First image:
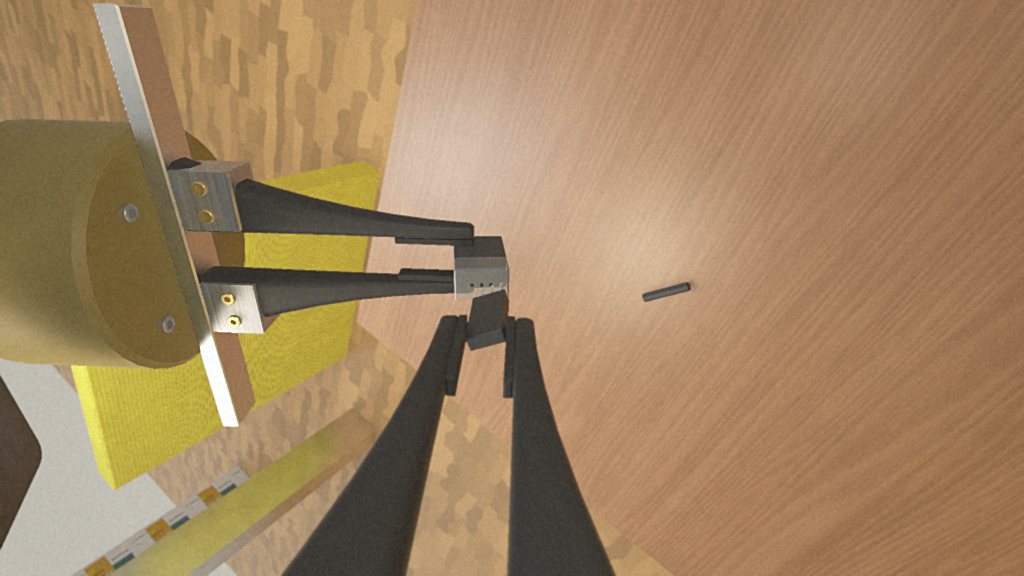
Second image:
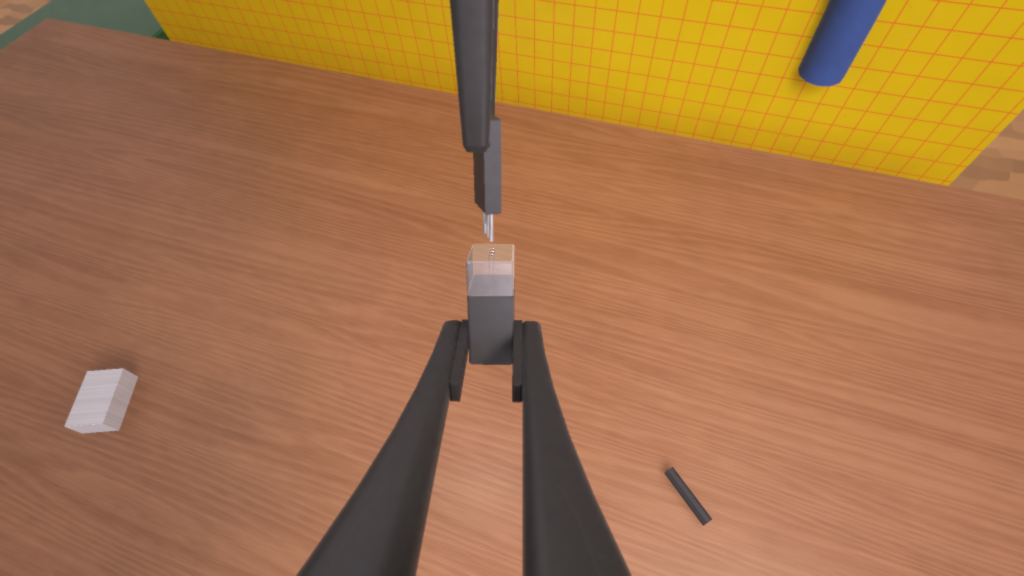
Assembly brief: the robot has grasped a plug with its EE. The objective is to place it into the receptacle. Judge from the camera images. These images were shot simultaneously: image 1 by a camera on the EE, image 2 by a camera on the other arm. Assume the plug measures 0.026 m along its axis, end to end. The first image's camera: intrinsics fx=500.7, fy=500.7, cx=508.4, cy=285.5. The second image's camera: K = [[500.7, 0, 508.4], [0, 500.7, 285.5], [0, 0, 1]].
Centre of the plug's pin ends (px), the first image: (492, 286)
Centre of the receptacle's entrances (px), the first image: (481, 285)
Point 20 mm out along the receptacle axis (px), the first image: (486, 323)
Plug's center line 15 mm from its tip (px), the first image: (488, 315)
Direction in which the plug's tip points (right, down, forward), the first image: [0.03, -0.46, 0.89]
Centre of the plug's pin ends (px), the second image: (488, 236)
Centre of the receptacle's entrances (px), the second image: (491, 251)
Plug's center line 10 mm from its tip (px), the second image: (487, 192)
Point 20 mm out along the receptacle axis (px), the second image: (490, 158)
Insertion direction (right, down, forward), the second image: [0.00, 0.94, 0.33]
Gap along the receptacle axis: 2.8 mm
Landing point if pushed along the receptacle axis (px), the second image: (488, 248)
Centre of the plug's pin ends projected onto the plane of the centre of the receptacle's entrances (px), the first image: (491, 282)

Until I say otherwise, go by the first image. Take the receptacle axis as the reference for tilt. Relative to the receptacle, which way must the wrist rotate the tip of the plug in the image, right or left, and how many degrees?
Left, 7 degrees

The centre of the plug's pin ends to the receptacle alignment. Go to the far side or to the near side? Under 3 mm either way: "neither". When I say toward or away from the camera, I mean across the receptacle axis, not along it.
neither

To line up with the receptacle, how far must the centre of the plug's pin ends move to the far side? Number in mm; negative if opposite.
0.5

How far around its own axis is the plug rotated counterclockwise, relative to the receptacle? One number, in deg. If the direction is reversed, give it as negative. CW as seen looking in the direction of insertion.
20

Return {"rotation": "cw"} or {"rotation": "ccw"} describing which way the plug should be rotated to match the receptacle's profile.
{"rotation": "cw"}

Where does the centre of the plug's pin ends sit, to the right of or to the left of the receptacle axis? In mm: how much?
2.8 mm right

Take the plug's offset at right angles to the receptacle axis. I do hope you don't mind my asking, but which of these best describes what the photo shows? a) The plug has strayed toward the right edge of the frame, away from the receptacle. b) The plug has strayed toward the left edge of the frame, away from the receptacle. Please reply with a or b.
a

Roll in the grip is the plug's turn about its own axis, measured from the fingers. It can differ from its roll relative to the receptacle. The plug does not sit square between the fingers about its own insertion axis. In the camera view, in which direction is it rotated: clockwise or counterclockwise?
Counterclockwise

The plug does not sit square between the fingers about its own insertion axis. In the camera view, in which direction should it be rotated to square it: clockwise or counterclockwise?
Clockwise

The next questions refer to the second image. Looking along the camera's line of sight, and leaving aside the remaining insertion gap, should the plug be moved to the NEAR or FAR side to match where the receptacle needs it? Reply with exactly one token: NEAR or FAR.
NEAR

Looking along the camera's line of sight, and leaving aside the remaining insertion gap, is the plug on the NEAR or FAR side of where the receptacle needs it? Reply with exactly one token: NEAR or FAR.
FAR
